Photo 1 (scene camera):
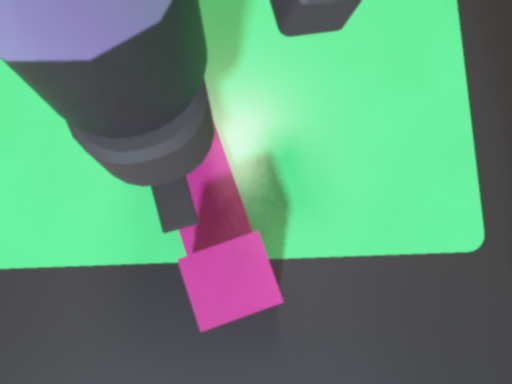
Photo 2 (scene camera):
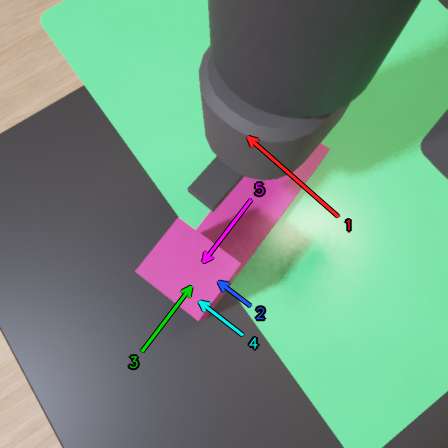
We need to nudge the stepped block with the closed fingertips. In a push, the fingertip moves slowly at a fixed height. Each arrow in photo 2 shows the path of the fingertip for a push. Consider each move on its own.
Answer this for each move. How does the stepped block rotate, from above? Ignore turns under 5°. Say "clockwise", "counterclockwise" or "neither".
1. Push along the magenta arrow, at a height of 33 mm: neither
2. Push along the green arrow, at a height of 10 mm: neither
